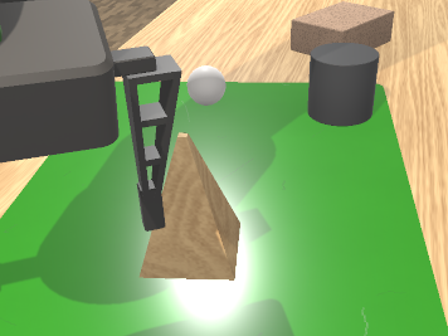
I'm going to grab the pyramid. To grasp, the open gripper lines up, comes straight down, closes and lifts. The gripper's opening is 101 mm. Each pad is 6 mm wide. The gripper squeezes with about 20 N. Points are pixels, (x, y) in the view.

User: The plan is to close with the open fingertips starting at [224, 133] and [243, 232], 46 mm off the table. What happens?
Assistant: The fingers miss it, and close on air.
